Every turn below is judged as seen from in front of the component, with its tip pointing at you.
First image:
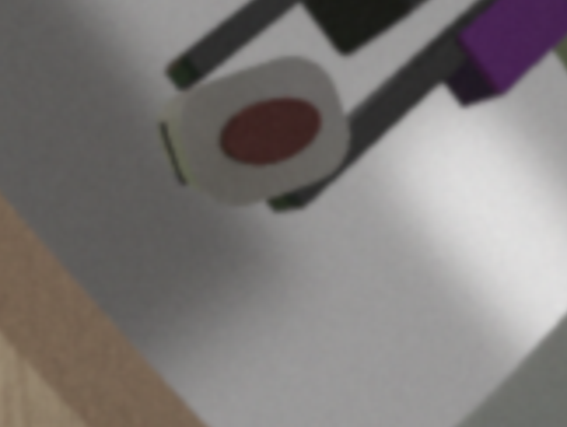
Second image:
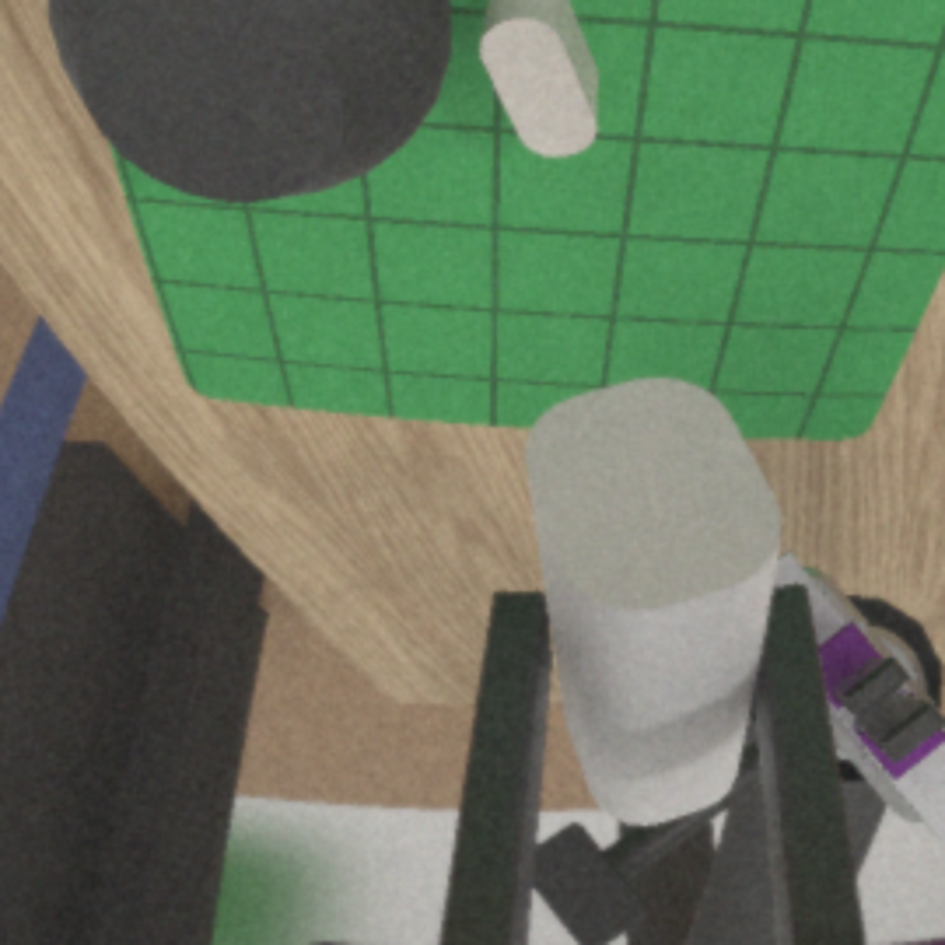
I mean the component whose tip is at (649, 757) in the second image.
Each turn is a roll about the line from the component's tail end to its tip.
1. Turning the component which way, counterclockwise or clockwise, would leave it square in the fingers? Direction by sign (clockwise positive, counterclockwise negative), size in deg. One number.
-19
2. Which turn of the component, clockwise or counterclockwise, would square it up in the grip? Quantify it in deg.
19 degrees counterclockwise
